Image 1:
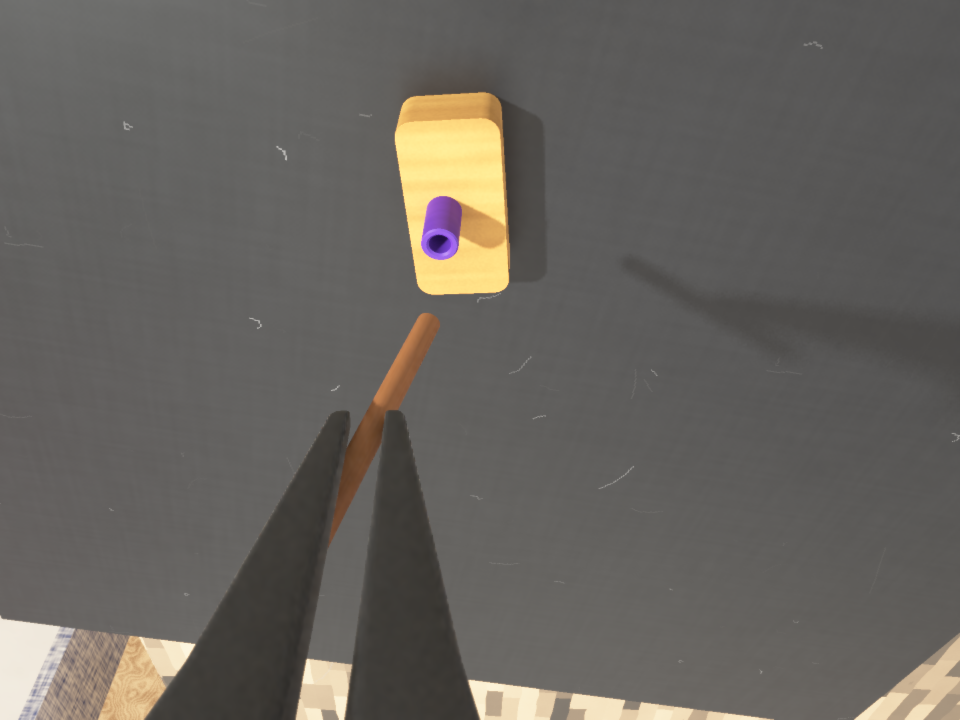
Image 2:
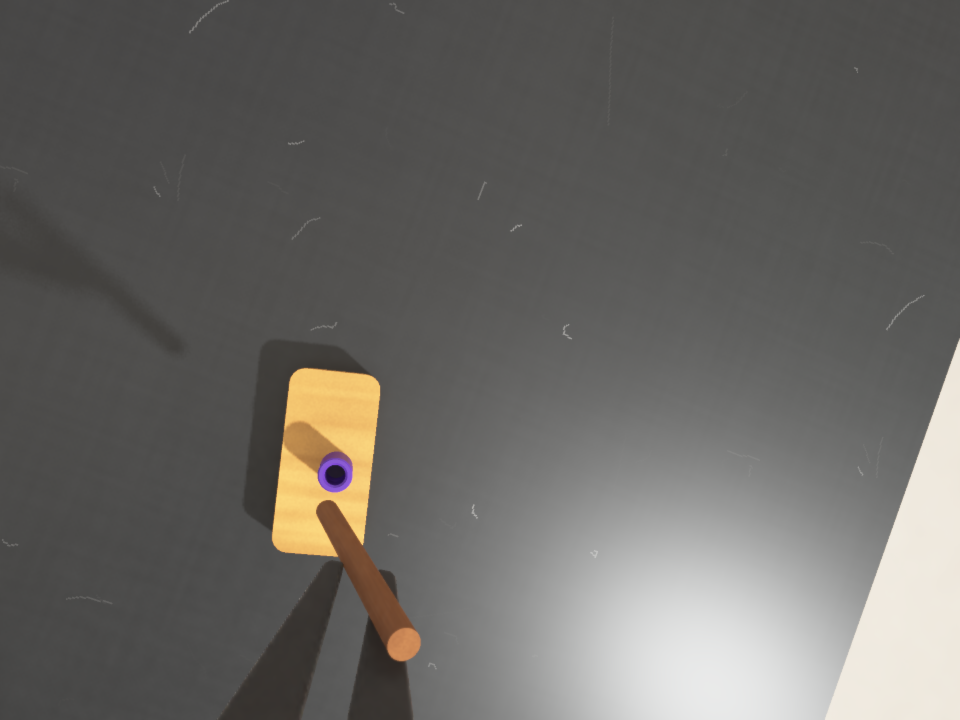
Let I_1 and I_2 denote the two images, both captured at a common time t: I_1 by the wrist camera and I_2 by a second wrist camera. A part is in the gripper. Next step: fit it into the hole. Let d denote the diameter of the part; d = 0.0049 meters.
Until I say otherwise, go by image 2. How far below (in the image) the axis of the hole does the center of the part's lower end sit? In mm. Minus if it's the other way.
3.2
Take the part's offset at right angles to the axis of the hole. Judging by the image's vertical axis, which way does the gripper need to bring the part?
Up
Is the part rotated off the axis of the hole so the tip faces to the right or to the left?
Left
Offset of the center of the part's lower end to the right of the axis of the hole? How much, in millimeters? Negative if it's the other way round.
-0.9
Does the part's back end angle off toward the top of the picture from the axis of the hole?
No
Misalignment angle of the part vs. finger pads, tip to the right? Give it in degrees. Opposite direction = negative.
-17
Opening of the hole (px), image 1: (439, 245)
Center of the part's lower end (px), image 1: (428, 322)
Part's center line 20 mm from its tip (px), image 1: (397, 382)
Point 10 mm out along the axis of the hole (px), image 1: (436, 270)
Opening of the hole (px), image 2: (335, 475)
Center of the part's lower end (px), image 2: (327, 510)
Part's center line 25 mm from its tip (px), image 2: (348, 548)
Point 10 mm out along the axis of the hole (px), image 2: (334, 481)
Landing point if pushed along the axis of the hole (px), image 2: (331, 487)
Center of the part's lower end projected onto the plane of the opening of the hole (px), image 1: (440, 234)
